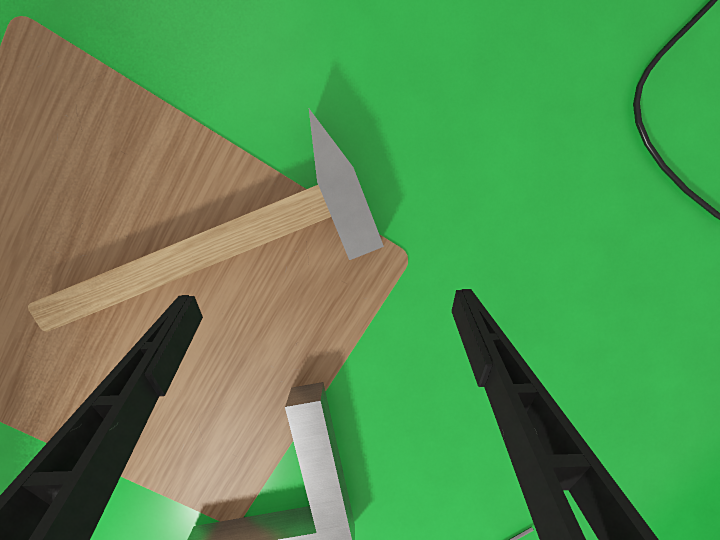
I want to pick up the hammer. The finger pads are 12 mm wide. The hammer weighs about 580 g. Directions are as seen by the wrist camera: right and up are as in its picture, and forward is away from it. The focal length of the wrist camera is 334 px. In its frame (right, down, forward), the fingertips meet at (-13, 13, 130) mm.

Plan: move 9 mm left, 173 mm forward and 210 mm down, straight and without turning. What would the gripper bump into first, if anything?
Nothing
